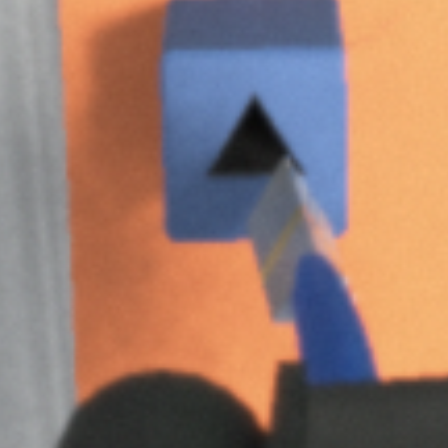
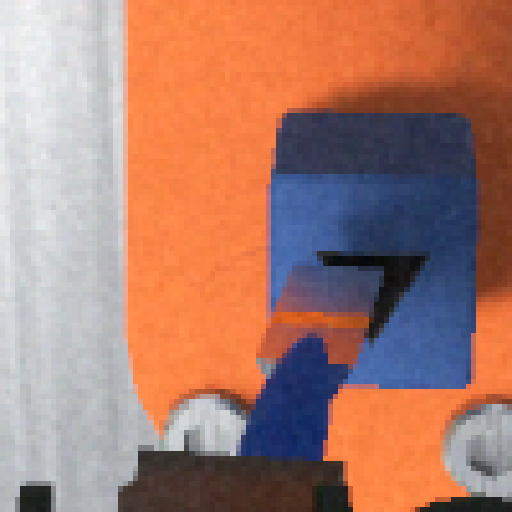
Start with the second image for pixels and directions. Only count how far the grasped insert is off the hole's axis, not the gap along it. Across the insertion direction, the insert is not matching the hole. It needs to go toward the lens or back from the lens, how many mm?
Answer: Back from the lens, 1 mm.
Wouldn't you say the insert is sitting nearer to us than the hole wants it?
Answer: Yes
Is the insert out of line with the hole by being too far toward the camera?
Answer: Yes
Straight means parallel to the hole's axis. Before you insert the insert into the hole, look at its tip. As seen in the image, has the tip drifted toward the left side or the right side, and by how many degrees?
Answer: The right side, 5.6 degrees
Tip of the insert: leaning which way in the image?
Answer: Right
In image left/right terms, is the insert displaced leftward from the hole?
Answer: Yes
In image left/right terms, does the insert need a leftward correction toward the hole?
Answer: No
